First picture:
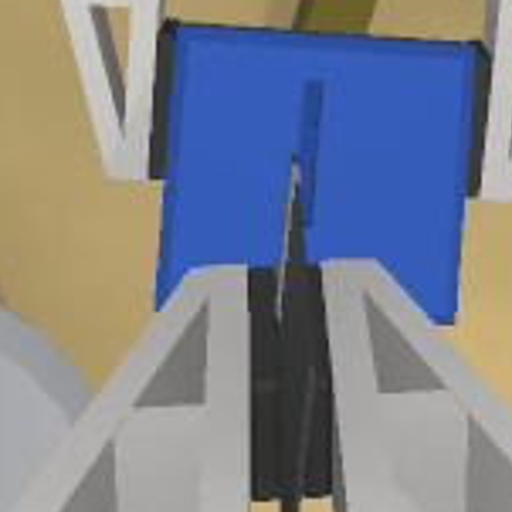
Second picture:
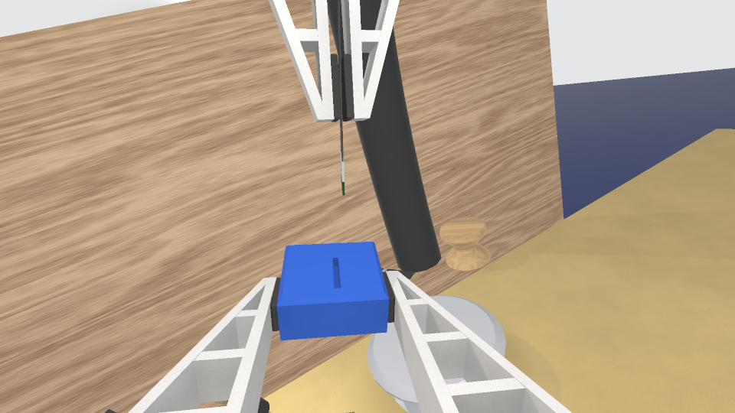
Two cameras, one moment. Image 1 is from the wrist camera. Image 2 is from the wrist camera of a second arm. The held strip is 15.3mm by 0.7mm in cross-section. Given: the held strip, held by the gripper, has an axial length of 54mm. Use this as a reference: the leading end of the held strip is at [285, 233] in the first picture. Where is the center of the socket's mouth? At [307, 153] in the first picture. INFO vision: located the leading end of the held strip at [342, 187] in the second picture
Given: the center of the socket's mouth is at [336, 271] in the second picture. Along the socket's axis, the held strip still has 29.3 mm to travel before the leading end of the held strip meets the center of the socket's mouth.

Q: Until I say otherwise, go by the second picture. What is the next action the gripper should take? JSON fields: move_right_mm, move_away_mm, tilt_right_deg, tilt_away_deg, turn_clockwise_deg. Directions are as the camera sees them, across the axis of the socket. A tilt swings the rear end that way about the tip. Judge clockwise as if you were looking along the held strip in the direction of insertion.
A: {"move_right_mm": -2.3, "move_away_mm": -4.4, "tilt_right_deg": 1, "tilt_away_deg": -7, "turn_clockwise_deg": -2}
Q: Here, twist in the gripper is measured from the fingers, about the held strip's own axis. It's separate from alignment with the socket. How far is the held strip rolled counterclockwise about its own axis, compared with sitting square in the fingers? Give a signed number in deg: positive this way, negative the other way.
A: -7.1
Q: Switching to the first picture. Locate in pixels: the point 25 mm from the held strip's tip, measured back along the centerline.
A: [290, 325]
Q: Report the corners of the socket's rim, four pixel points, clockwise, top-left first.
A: [305, 80], [321, 81], [310, 226], [294, 225]
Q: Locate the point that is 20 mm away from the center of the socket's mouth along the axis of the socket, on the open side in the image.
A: [312, 177]
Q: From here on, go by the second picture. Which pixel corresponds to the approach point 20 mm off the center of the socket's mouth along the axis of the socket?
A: [335, 220]
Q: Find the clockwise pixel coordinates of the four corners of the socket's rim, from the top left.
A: [332, 257], [337, 257], [340, 287], [334, 287]
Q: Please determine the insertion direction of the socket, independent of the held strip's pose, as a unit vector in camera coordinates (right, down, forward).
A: [-0.03, 0.89, 0.46]
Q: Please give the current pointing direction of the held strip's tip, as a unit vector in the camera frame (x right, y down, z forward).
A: [0.00, 0.94, 0.35]
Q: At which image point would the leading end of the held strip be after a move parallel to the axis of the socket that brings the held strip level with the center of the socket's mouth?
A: [343, 263]
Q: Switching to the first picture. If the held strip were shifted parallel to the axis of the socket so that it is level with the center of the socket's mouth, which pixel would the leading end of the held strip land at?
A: [283, 190]
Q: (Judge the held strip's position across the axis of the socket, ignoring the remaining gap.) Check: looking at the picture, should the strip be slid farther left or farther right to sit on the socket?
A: Farther right
